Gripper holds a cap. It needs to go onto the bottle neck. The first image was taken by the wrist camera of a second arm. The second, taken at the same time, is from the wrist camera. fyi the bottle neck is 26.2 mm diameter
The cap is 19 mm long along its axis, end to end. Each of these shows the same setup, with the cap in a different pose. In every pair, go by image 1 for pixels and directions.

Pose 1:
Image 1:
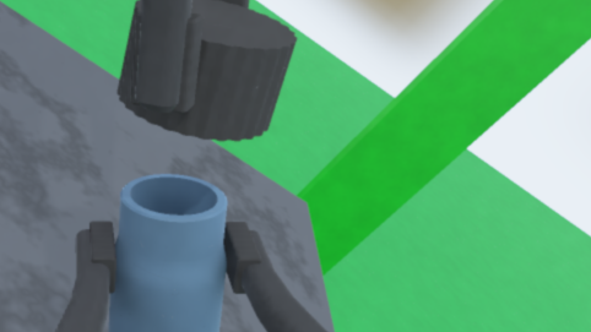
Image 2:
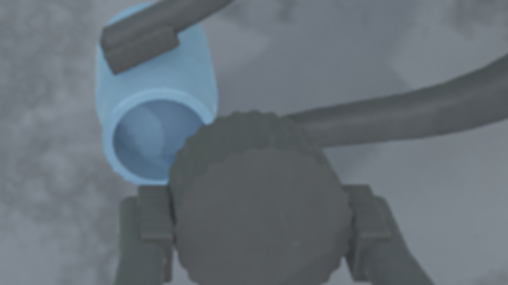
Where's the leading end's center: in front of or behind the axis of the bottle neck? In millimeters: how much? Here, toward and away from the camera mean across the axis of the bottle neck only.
16.9 mm in front
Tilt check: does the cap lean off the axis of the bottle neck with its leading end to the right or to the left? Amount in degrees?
9 degrees left
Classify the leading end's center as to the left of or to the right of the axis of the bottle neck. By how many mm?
2.7 mm right

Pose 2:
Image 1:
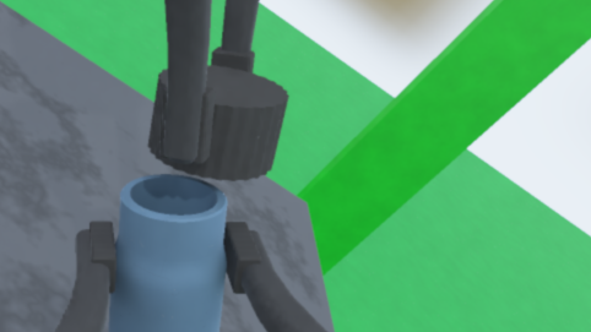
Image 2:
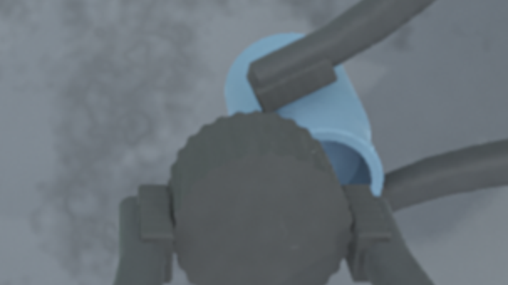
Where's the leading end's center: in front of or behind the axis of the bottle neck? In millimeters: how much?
13.6 mm behind
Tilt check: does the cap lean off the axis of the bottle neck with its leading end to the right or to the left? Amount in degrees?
5 degrees left
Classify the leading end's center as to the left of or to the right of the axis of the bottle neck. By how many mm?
8.0 mm right

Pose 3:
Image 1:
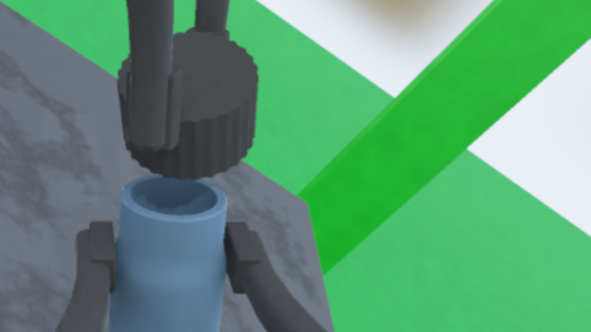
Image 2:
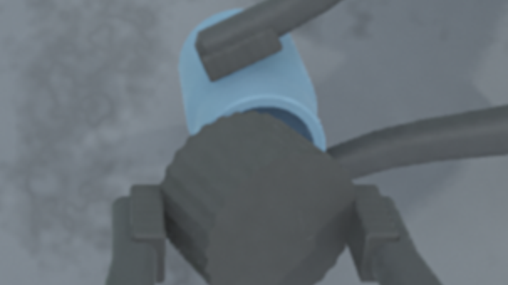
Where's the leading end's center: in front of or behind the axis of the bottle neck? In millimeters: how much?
7.9 mm behind
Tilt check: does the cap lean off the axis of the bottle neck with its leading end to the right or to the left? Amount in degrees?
5 degrees right
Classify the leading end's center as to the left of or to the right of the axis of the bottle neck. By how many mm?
2.4 mm right

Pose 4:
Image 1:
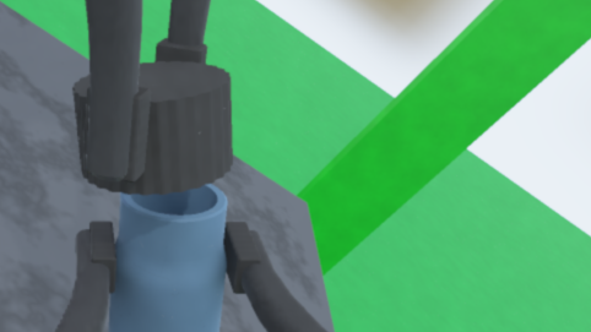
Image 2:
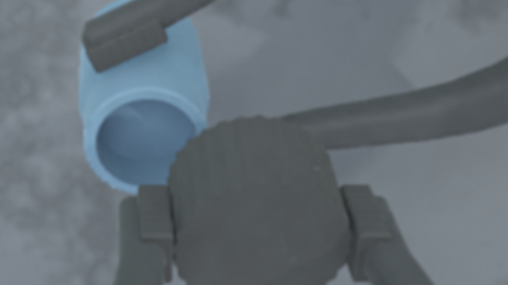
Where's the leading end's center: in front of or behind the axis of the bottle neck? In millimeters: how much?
18.7 mm in front
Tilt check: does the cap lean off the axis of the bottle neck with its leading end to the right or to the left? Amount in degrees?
7 degrees right
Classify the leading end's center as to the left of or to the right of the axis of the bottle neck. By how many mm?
4.4 mm left

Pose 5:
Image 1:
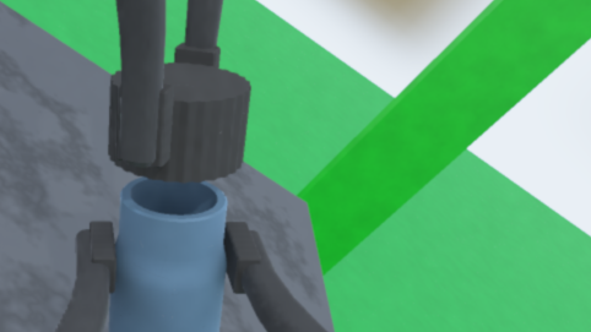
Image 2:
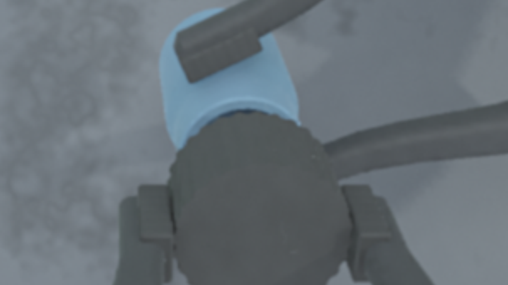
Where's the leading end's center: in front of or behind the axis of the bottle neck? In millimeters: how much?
0.1 mm behind
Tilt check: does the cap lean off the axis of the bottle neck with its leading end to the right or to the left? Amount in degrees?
0 degrees
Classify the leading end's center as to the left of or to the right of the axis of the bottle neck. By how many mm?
0.4 mm left
